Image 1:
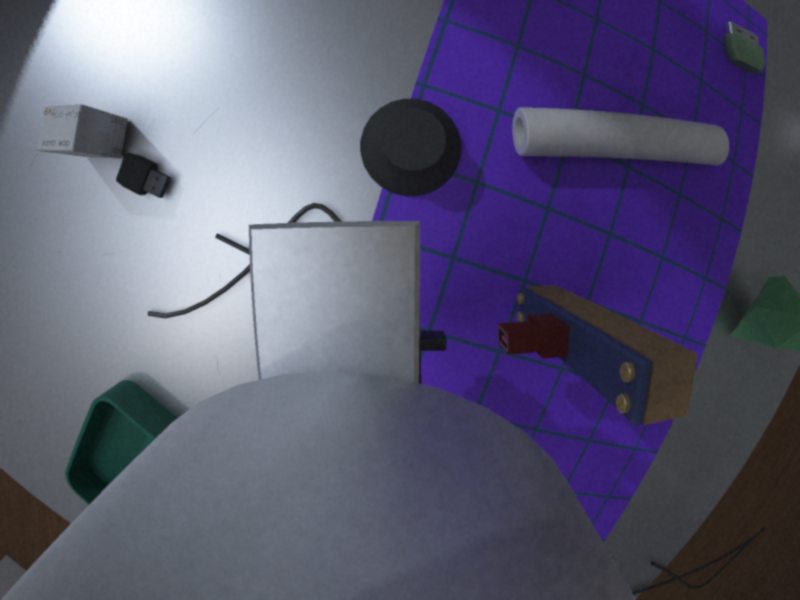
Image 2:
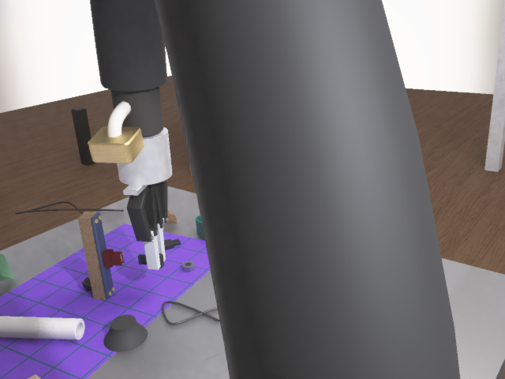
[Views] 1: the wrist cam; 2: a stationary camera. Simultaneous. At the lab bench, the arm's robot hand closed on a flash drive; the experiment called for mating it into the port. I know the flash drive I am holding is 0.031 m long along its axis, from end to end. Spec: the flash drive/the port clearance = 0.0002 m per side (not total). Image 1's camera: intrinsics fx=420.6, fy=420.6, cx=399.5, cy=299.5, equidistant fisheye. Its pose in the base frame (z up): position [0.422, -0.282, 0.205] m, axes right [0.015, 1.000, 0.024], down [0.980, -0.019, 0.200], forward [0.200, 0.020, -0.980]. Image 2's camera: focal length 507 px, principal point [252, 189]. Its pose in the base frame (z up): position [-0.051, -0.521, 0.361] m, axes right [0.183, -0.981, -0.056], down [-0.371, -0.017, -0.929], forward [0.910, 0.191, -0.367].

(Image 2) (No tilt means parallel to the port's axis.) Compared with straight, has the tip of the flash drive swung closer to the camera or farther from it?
farther
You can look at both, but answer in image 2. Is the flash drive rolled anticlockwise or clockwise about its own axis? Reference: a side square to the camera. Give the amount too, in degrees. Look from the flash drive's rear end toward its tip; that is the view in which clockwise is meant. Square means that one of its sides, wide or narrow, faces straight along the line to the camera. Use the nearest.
Unclear from this view: probably between 1 degree anticlockwise and 49 degrees anticlockwise. I'd look again from closer, or from another side.
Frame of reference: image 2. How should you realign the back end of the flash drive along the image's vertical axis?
Tilt it up
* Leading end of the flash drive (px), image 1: [445, 340]
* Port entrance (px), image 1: [503, 338]
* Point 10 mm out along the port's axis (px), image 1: [477, 340]
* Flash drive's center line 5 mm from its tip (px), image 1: [431, 340]
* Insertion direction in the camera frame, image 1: [1.00, -0.05, 0.01]
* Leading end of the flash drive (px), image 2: [138, 259]
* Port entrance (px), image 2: [122, 258]
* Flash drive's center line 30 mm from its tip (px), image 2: [161, 261]
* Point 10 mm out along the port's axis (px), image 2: [129, 258]
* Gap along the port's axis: 22.5 mm
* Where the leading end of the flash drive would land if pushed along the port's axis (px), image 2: [121, 258]
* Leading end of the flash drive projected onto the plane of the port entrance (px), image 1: [503, 336]
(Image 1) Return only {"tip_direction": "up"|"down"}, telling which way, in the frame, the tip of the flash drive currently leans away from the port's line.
{"tip_direction": "down"}
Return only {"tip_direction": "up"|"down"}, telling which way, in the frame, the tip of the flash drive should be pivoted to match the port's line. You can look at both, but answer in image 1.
{"tip_direction": "up"}
